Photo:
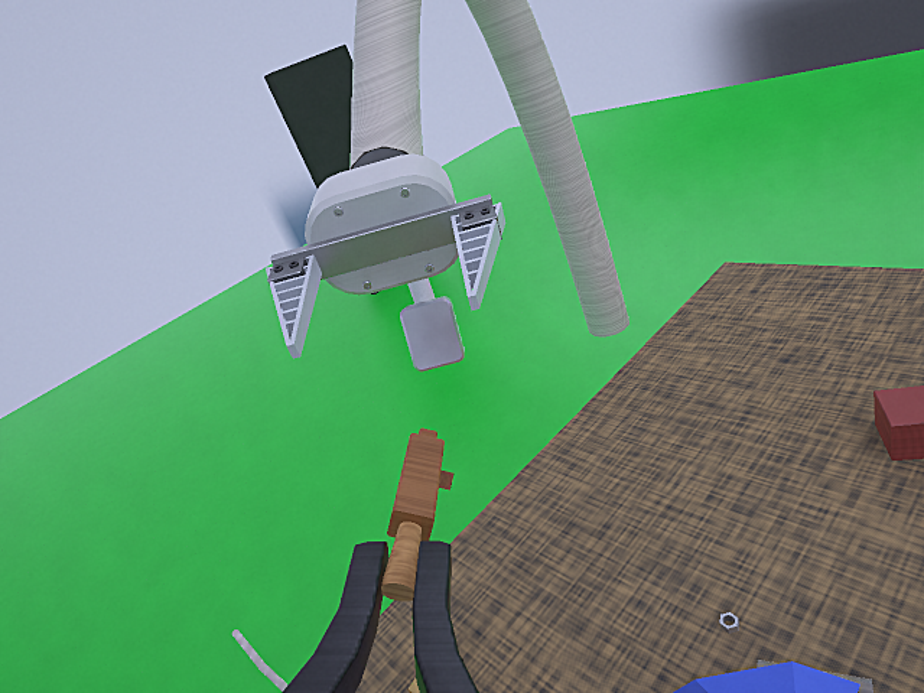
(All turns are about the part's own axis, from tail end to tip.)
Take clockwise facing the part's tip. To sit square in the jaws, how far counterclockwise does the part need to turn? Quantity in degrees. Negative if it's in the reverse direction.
-15
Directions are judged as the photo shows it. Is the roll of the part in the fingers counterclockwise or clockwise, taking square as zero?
Clockwise
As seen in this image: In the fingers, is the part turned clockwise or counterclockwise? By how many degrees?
15 degrees clockwise
